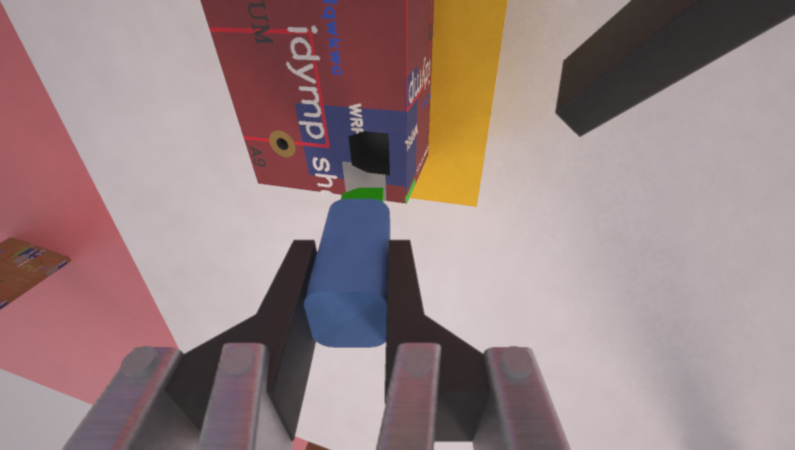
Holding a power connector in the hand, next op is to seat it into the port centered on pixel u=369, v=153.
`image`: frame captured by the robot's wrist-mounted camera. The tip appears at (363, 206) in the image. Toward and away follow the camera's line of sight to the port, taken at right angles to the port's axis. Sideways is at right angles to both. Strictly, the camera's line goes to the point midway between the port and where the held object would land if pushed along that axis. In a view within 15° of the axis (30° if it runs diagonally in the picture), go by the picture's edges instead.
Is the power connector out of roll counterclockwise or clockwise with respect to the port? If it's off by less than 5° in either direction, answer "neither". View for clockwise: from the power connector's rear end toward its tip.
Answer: neither
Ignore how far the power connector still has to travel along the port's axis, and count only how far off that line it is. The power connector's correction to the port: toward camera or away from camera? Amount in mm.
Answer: Toward camera, 11.0 mm.
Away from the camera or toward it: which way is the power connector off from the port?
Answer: away
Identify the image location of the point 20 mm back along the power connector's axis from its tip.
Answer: (357, 250)
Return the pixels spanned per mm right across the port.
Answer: 3.3
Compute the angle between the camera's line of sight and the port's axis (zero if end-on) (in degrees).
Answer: 33
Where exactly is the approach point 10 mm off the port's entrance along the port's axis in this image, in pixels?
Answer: (358, 168)
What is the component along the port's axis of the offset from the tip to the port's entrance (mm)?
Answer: 9.4
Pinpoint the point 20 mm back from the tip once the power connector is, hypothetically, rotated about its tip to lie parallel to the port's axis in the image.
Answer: (338, 248)
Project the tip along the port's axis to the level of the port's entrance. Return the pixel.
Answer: (373, 190)
